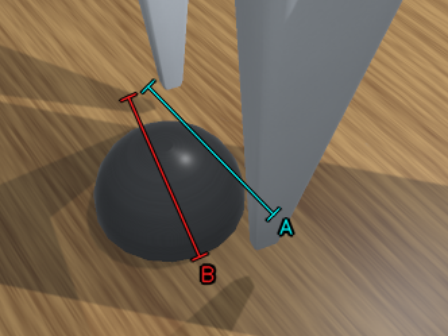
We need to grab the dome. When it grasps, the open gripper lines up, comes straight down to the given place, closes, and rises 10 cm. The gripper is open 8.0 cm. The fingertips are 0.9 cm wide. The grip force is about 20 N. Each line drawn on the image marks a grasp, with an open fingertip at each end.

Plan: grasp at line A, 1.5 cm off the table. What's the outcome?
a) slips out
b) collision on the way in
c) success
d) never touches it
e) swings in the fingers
a
